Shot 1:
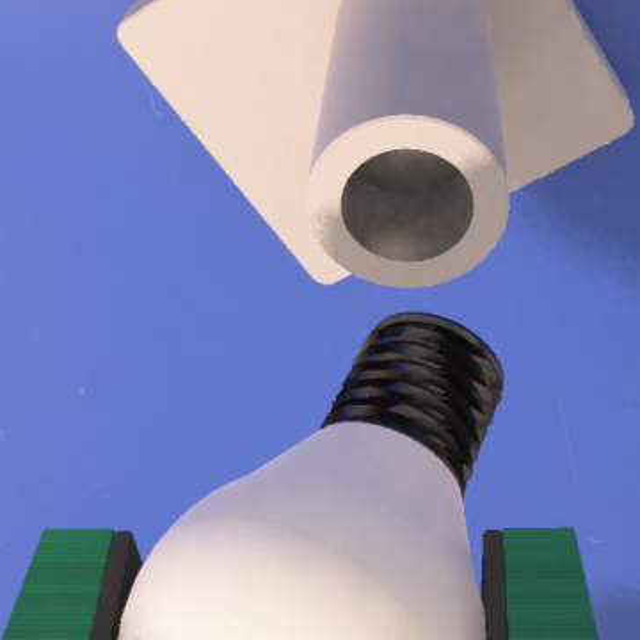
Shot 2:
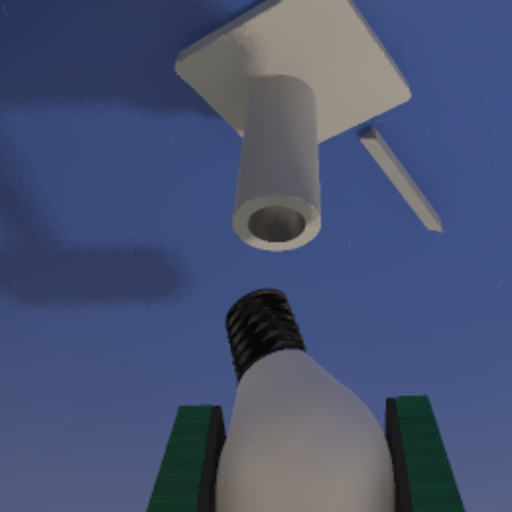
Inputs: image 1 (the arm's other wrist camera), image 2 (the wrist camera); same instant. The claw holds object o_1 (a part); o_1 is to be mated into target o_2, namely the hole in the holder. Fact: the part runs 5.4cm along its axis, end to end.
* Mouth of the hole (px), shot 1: [407, 207]
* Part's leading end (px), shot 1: [436, 361]
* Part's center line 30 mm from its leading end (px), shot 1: [335, 585]
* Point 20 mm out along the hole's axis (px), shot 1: [404, 297]
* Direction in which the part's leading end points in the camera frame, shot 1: [0.34, -0.62, 0.71]
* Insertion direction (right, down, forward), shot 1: [0.02, -0.54, 0.84]
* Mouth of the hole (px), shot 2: [276, 224]
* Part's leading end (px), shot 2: [257, 311]
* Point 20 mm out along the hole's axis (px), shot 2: [274, 288]
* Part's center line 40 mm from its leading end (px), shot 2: [310, 498]
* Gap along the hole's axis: 27.7 mm
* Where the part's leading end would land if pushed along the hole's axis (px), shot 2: [263, 218]
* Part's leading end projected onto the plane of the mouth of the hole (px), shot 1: [435, 228]
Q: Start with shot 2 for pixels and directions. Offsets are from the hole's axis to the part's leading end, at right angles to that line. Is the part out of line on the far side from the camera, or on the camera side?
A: On the camera side, 3.0 mm.
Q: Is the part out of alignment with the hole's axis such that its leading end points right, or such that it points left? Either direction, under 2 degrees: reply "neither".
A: Left
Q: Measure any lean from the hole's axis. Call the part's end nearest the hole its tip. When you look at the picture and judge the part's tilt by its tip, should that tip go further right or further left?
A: The tip should go further right.
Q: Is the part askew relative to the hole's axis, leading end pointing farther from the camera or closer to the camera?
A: Farther
